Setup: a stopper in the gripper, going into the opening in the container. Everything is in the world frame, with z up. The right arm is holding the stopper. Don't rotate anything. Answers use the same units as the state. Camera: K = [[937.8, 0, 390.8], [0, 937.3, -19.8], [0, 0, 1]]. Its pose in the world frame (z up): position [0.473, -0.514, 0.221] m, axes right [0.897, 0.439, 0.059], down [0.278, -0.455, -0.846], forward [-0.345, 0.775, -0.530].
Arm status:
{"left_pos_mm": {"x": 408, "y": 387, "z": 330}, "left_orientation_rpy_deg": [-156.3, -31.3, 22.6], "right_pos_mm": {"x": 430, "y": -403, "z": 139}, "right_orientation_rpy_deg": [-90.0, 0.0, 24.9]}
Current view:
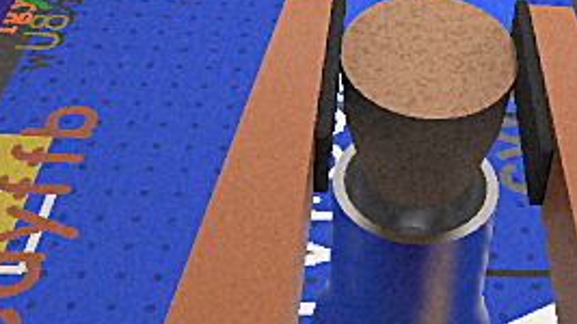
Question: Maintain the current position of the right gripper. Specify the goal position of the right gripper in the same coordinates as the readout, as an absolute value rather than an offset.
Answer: {"x": 430, "y": -403, "z": 139}
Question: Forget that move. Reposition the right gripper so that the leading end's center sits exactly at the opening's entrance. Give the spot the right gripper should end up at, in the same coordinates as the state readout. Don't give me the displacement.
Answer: {"x": 428, "y": -398, "z": 129}
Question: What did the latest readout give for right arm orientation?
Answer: [-90.0, 0.0, 24.9]
